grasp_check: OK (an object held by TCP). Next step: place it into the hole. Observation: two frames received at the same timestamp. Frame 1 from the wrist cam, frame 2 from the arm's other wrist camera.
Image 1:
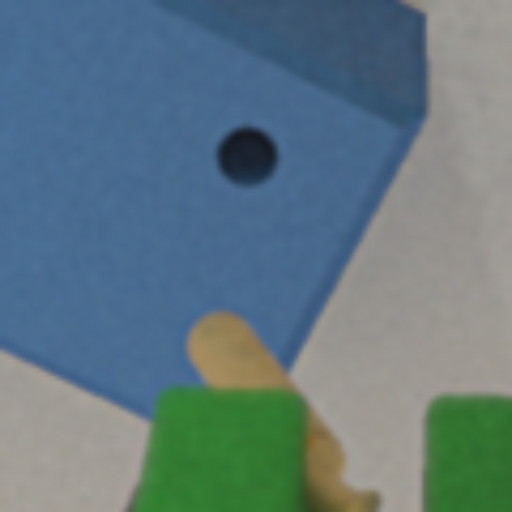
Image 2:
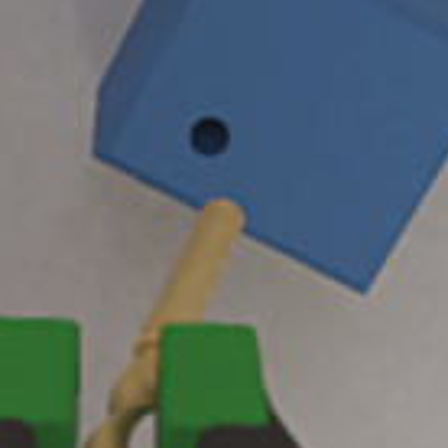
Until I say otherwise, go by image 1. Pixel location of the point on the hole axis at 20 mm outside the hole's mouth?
(232, 248)
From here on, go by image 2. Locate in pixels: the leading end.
(222, 217)
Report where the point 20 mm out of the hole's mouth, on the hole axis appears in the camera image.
(215, 194)
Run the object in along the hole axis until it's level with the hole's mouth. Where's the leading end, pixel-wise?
(211, 120)
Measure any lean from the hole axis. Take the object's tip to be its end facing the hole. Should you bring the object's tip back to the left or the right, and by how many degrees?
The left, 13°
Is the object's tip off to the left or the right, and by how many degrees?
The right, 13°
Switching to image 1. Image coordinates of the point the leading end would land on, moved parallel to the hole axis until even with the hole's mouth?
(245, 181)
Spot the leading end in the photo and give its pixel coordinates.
(219, 343)
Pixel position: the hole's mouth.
(247, 156)
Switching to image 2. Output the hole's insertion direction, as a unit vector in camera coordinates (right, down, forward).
[0.03, -0.41, 0.91]
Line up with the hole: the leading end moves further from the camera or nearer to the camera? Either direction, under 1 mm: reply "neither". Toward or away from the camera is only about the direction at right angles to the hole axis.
further
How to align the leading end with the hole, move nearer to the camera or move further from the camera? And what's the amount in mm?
2 mm further
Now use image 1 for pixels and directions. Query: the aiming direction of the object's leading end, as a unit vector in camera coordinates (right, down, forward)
[-0.19, -0.31, 0.93]
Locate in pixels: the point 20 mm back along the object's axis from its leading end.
(283, 430)
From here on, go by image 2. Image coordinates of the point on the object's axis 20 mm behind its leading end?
(174, 318)
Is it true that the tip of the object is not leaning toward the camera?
No
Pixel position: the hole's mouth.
(209, 136)
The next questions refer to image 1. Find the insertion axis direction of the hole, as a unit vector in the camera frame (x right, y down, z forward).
[0.03, -0.41, 0.91]
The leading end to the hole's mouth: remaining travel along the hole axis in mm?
32 mm
